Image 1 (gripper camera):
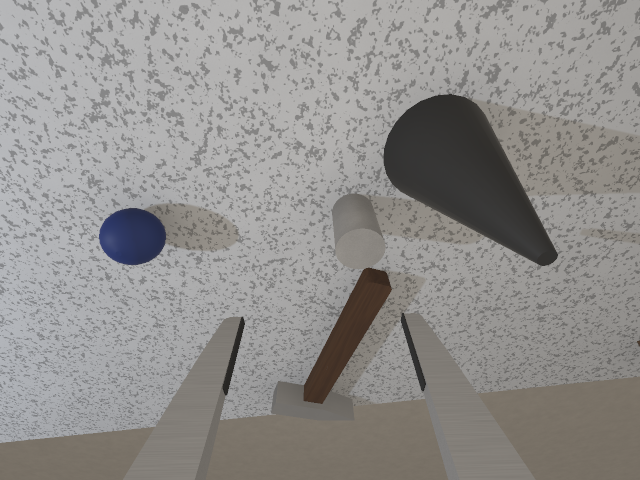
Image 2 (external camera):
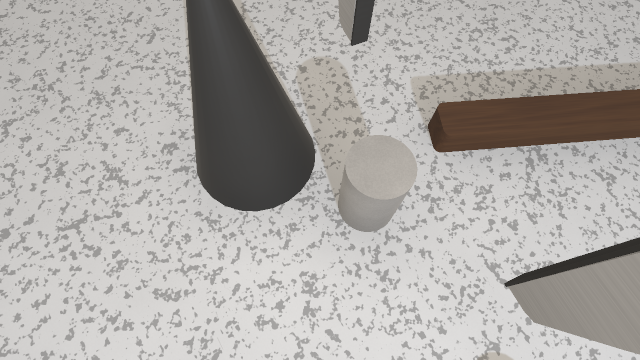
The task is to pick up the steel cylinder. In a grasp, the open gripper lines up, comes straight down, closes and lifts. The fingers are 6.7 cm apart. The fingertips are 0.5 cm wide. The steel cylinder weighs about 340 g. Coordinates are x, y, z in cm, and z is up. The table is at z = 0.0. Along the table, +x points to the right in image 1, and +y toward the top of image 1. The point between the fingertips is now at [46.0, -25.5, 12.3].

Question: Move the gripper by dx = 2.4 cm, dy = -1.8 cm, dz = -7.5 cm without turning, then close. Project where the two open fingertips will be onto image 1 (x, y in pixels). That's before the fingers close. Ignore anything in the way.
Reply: [306, 249] and [407, 247]

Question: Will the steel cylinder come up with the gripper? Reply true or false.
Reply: true
